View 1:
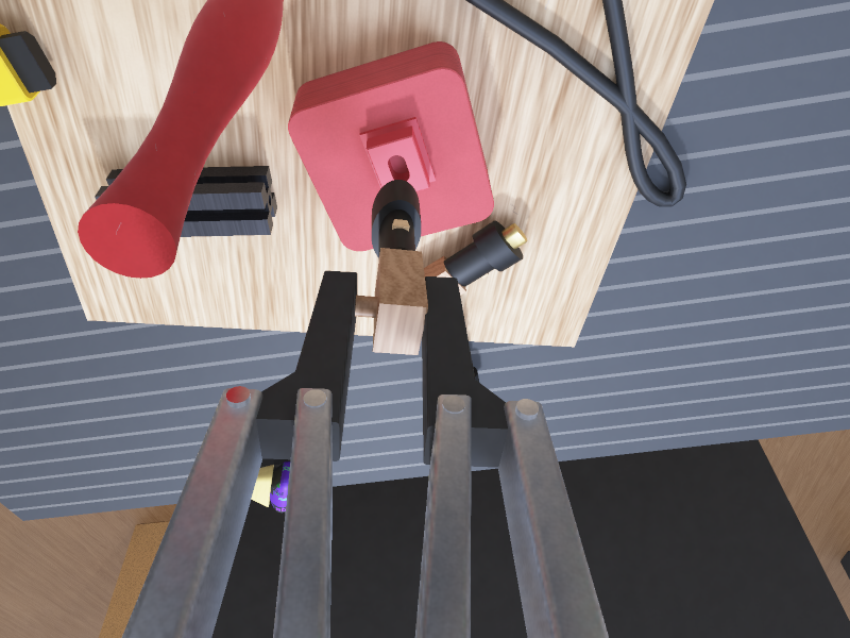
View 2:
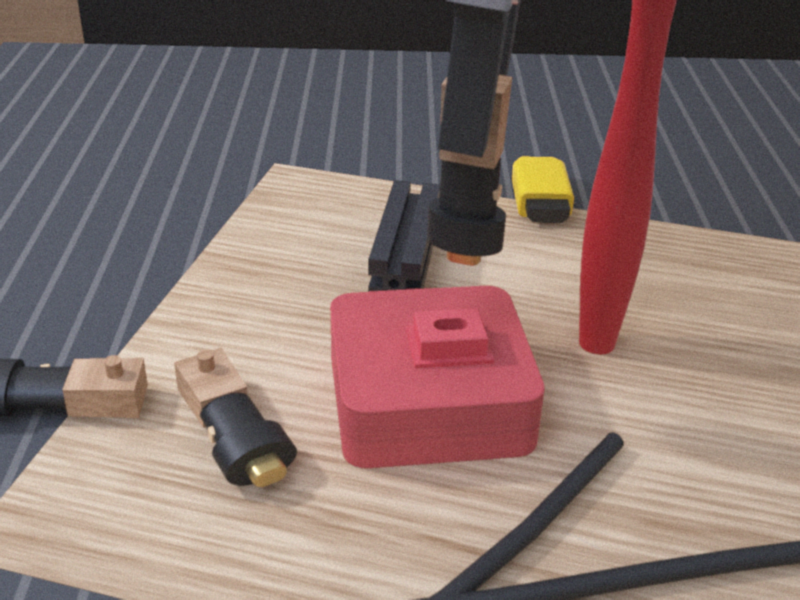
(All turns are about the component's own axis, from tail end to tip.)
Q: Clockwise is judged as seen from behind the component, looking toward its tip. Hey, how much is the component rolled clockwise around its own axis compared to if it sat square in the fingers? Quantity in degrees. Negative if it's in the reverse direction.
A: 5
